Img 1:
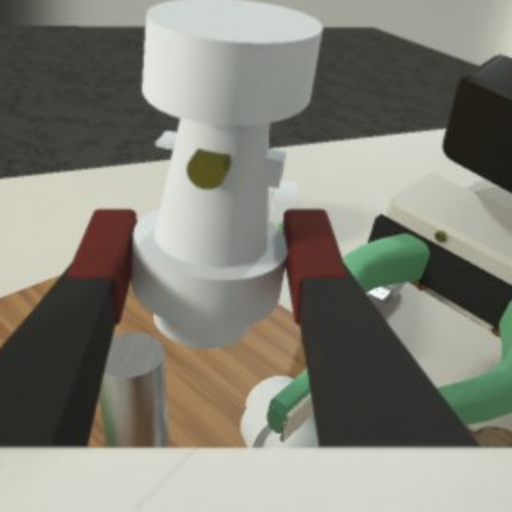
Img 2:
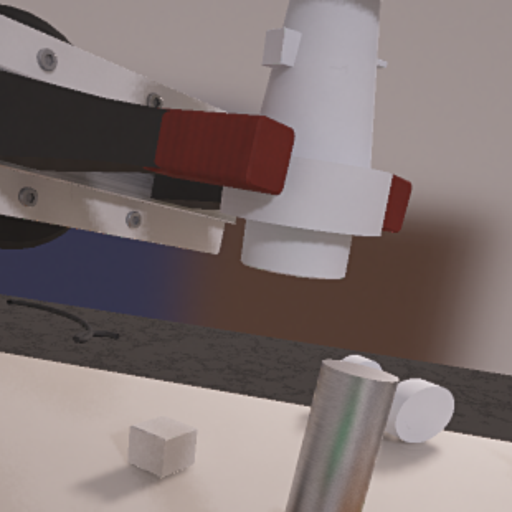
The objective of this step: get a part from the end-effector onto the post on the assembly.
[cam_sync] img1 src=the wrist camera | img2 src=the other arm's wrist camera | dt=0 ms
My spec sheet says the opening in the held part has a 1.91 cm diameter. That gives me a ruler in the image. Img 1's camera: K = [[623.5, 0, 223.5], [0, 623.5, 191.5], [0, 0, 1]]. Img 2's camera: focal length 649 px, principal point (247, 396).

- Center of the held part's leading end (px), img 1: (202, 318)
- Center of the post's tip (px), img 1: (129, 353)
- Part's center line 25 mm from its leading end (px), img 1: (213, 220)
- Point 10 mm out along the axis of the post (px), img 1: (126, 321)
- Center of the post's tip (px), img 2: (360, 370)
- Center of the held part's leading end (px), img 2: (292, 269)
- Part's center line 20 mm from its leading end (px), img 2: (308, 167)
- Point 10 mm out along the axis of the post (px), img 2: (371, 327)
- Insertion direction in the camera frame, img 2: [-0.21, 0.95, 0.23]
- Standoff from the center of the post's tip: 19 mm
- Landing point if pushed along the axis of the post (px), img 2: (272, 356)
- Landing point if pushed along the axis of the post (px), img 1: (203, 383)
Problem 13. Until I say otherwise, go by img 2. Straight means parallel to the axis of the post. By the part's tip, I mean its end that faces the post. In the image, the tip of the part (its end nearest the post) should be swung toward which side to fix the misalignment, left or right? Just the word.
left
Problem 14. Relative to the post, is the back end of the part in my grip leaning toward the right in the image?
No
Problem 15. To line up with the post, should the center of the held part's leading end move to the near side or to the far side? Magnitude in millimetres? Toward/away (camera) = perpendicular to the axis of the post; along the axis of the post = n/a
10 mm to the far side
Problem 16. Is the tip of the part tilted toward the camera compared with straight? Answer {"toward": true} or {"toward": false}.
{"toward": false}
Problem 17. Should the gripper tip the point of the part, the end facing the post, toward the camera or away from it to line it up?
Toward the camera
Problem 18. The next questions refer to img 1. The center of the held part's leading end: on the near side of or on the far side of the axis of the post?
Near side
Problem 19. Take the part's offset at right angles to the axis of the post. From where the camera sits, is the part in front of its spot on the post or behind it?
in front
